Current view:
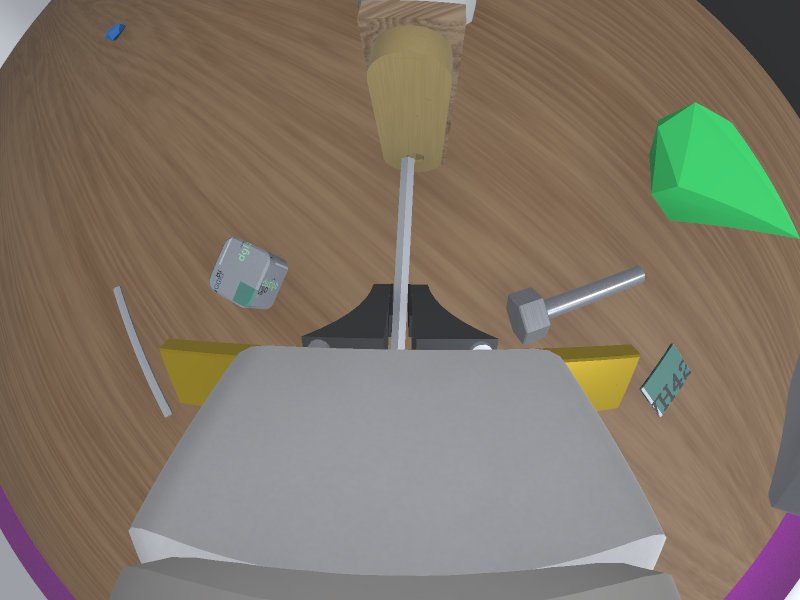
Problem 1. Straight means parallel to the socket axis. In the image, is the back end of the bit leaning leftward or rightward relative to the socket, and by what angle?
Rightward, 2°
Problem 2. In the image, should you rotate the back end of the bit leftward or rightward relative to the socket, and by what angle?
Leftward, 2°
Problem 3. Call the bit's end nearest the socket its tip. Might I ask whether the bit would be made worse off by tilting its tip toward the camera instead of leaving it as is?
Yes
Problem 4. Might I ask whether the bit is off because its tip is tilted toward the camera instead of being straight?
Yes
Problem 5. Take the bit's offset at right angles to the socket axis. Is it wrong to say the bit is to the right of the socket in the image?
Yes
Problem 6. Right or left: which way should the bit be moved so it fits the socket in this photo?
right
